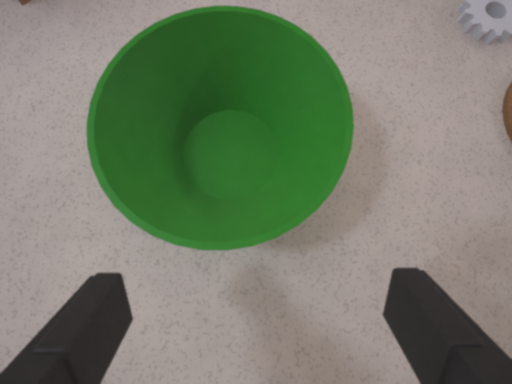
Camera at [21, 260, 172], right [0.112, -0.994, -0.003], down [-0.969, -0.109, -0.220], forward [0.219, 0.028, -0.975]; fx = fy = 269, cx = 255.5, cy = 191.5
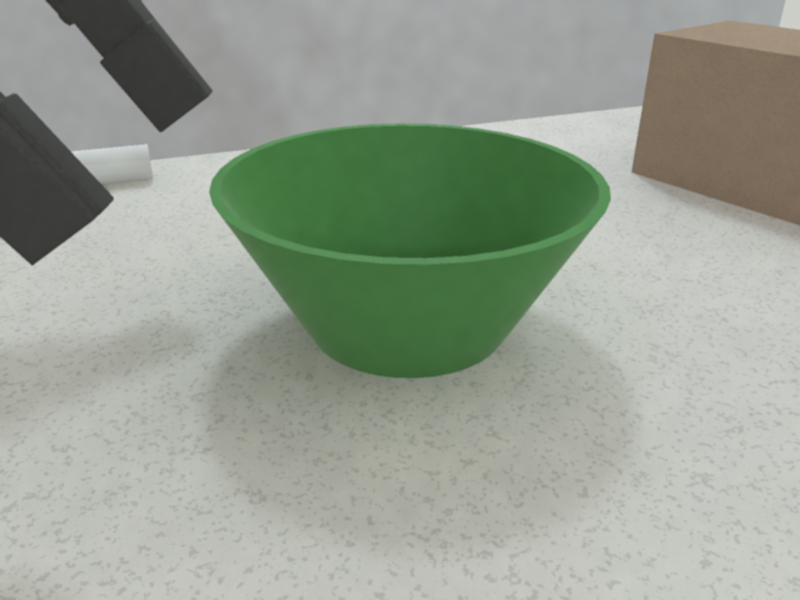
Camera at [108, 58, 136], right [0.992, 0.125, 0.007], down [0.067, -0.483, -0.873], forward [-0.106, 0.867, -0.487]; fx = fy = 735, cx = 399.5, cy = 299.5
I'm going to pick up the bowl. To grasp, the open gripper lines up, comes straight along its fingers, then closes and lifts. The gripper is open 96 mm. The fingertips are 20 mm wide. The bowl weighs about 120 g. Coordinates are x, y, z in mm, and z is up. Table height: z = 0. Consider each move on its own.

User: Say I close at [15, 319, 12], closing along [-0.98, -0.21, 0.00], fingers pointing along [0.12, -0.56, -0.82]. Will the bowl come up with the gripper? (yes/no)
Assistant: no

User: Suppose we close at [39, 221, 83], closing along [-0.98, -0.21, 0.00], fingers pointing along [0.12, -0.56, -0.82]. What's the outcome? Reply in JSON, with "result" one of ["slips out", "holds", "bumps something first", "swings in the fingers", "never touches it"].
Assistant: {"result": "never touches it"}
